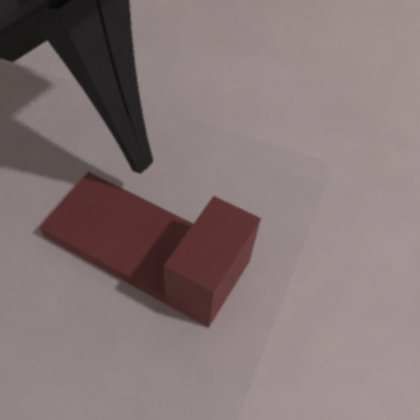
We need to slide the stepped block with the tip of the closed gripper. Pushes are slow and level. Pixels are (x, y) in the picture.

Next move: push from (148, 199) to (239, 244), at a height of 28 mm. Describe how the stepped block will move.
It slides, and turns clockwise by about 20° (seen from above).
